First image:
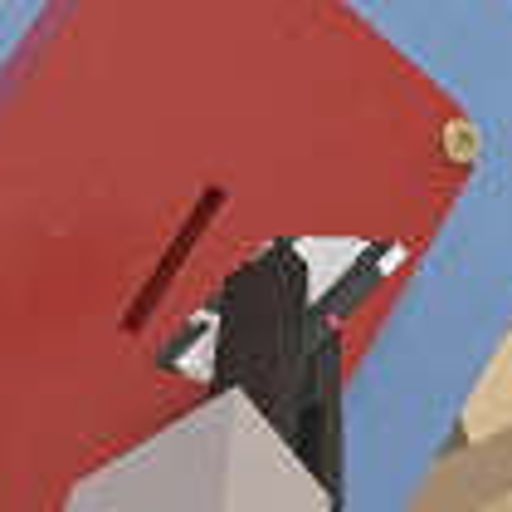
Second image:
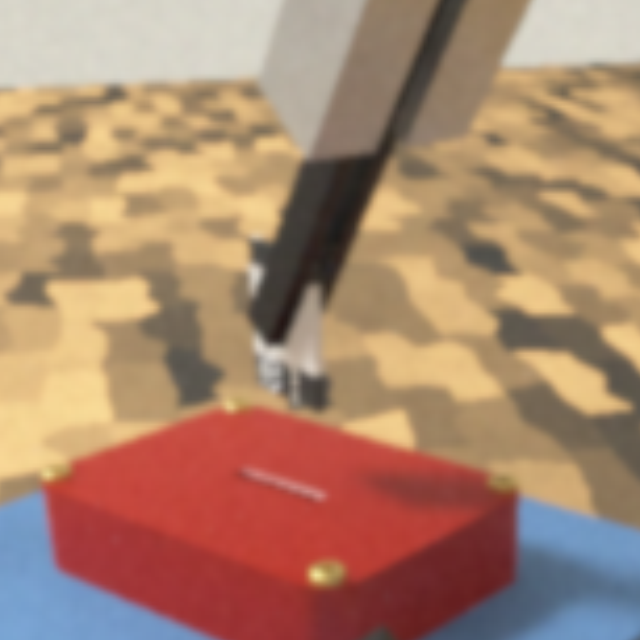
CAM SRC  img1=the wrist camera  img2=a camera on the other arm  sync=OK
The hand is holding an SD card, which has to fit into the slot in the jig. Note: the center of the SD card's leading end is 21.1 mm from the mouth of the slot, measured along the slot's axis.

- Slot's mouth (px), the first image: (175, 260)
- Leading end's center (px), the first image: (218, 301)
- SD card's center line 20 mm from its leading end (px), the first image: (286, 311)
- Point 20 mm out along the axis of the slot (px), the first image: (233, 266)
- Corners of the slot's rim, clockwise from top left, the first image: (212, 184), (227, 196), (137, 338), (121, 326)
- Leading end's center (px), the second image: (290, 398)
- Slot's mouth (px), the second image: (277, 484)
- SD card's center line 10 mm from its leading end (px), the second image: (287, 352)
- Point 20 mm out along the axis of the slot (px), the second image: (272, 398)
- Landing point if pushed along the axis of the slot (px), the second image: (295, 489)
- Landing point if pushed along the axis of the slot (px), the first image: (157, 291)
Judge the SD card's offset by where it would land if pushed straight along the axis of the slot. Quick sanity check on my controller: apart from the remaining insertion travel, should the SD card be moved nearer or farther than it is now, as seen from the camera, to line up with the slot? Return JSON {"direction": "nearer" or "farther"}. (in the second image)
{"direction": "farther"}
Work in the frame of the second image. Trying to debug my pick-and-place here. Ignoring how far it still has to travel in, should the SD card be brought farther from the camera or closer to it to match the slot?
Farther
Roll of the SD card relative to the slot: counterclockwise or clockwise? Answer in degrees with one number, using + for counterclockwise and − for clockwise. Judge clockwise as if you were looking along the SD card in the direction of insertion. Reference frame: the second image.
-14
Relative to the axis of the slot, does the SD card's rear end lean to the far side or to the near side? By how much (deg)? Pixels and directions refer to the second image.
0 degrees
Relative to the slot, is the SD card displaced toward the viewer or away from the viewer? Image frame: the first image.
Toward the viewer
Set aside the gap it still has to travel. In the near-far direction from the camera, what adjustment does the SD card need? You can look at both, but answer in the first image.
Move it farther from the camera.
